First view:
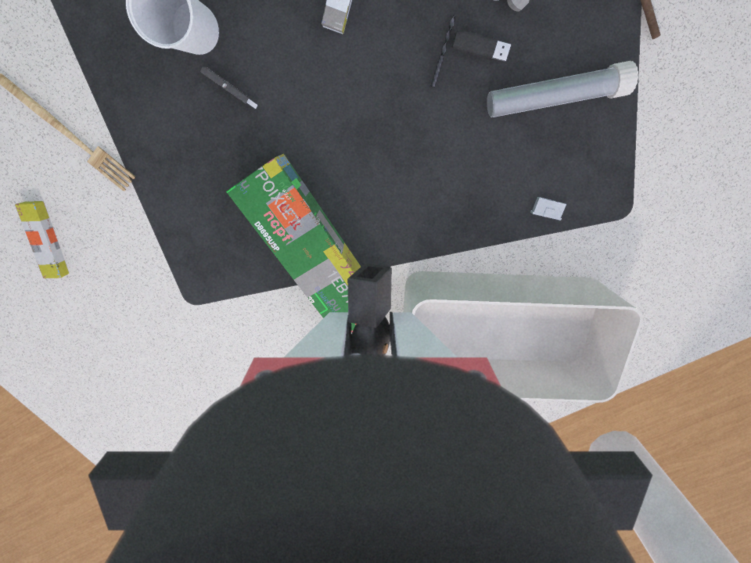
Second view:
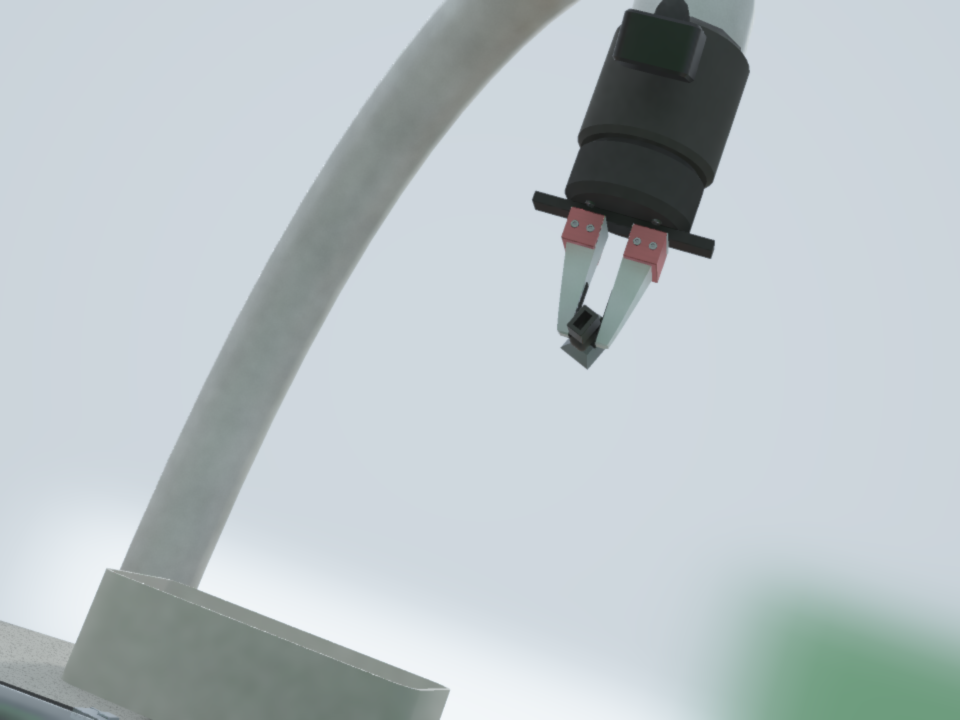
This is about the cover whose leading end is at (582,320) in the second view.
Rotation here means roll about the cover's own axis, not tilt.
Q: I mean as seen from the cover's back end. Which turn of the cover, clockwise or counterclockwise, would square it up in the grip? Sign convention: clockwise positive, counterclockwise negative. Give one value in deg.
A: 21
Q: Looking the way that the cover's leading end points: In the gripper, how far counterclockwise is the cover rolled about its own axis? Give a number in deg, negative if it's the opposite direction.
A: 21
